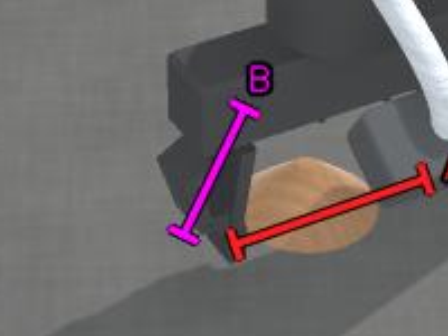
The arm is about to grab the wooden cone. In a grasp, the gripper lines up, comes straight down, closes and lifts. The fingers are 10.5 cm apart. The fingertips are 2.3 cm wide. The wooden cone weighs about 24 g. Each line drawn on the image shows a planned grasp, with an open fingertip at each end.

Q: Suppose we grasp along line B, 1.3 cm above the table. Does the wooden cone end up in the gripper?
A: No
